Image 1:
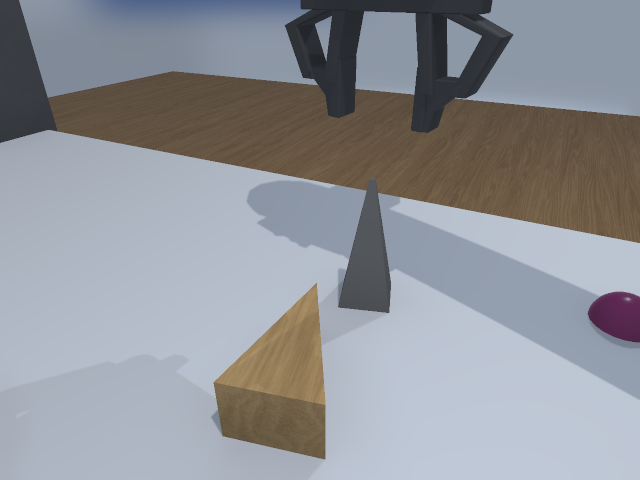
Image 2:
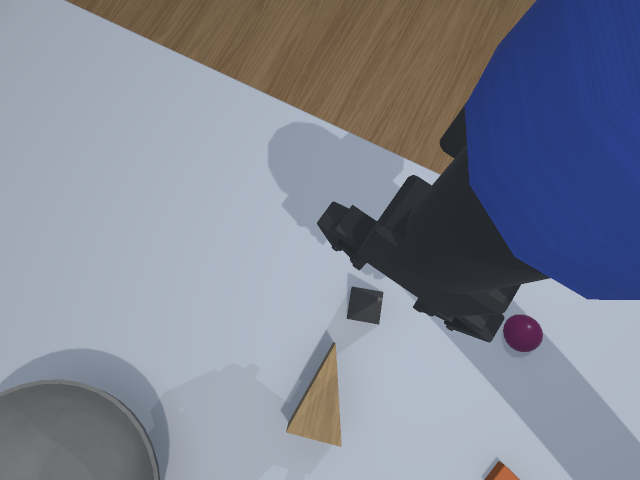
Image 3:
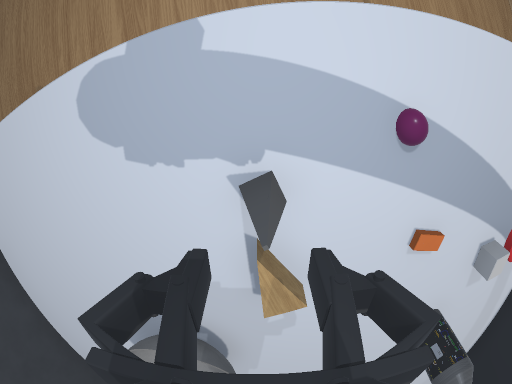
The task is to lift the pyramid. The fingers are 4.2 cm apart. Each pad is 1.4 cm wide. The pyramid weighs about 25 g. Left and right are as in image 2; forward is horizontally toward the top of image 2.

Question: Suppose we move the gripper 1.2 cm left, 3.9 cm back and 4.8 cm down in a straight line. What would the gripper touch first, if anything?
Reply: Nothing
